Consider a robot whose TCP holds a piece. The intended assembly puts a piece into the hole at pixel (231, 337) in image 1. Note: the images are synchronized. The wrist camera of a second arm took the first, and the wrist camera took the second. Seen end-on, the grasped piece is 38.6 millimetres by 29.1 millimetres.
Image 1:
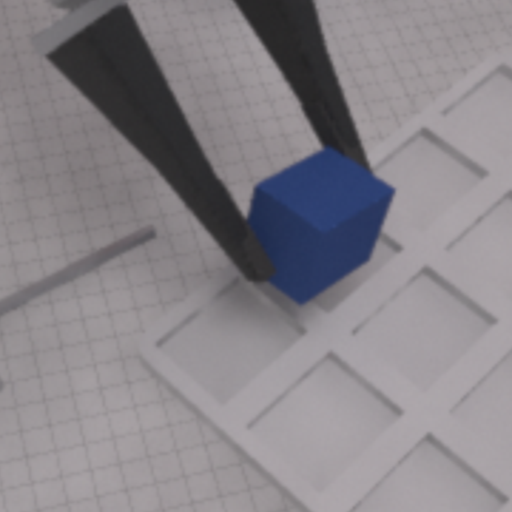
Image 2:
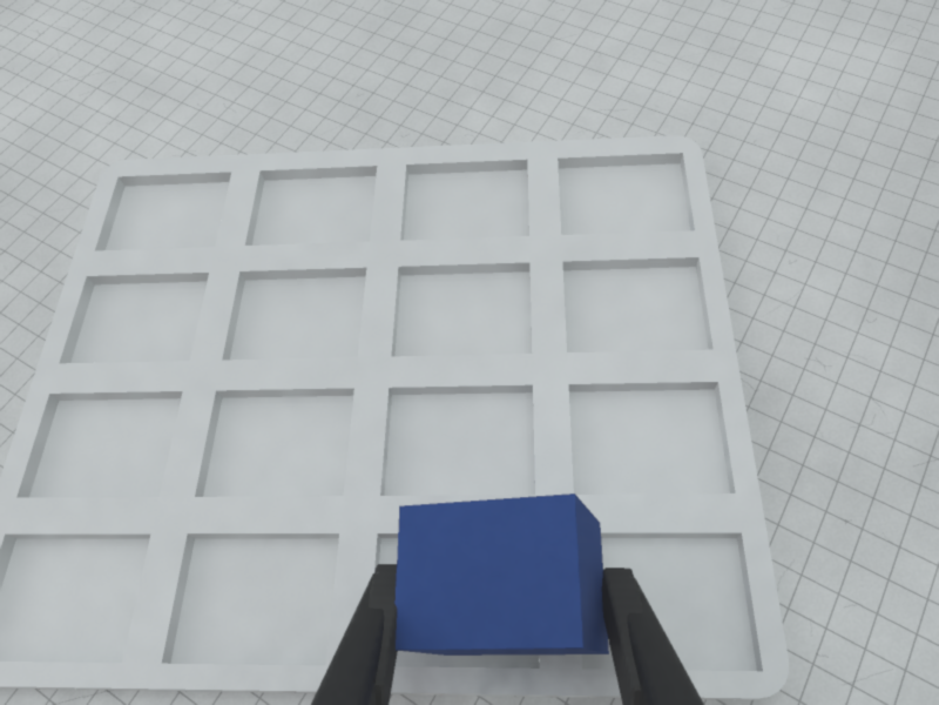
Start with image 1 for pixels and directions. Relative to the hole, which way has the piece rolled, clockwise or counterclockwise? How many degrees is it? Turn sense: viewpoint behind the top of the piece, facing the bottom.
0 deg
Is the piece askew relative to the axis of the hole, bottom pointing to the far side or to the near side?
Near side
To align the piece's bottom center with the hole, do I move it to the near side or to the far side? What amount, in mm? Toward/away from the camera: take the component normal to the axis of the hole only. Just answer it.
Near side, 28.8 mm
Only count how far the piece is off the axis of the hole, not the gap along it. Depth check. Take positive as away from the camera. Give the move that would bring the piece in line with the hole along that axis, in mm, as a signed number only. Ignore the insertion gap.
-28.8
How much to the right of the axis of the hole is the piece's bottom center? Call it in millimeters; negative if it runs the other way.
19.6
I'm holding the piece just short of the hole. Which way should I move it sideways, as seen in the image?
Left.
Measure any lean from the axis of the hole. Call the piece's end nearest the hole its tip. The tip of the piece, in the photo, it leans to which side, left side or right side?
left
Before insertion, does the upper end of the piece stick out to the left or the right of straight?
right
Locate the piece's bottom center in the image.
(304, 259)
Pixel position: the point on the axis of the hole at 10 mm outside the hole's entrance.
(233, 321)
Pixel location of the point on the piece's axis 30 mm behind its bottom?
(325, 190)
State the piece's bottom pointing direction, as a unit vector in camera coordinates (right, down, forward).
[-0.17, 0.67, 0.72]
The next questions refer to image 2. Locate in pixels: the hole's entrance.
(664, 598)
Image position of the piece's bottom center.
(523, 589)
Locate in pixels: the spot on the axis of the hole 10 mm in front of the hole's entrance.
(670, 590)
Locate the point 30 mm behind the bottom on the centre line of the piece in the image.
(486, 572)
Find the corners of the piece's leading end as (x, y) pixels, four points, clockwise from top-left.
(448, 531), (600, 522), (609, 654), (446, 655)
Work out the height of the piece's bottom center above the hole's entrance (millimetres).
12.2 mm
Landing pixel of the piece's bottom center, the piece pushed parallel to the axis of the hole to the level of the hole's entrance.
(524, 598)
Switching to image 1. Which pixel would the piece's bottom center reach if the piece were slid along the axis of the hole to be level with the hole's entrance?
(299, 280)
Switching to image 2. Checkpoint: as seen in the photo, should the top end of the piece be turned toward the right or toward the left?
right
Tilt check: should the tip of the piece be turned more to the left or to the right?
left
